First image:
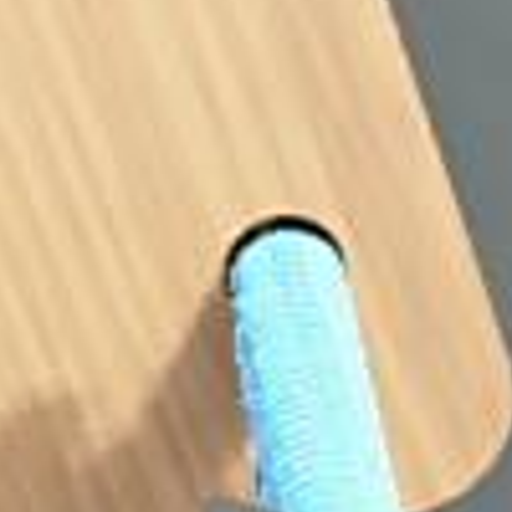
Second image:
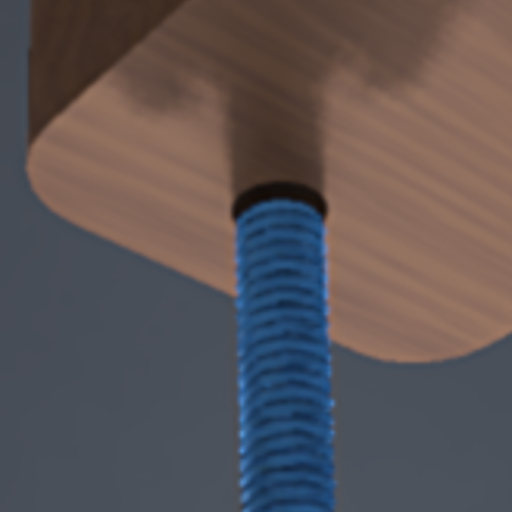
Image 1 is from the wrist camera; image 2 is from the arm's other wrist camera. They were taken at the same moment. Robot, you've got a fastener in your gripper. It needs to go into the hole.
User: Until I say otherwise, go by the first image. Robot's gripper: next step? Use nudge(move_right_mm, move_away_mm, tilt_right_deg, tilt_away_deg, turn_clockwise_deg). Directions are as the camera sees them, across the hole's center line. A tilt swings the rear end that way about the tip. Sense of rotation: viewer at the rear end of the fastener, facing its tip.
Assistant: nudge(0.0, -0.1, 0, 0, 0)
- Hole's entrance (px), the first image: (284, 271)
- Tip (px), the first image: (285, 282)
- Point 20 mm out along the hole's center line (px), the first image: (310, 411)
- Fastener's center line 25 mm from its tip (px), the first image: (319, 465)
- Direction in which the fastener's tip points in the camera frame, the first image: [-0.11, -0.41, 0.91]
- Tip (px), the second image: (280, 225)
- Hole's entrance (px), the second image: (279, 211)
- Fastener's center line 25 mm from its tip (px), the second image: (288, 486)
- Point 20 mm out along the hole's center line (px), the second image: (286, 416)
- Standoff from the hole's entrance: 2 mm
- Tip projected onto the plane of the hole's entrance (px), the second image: (279, 211)
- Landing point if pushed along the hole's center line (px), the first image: (284, 272)
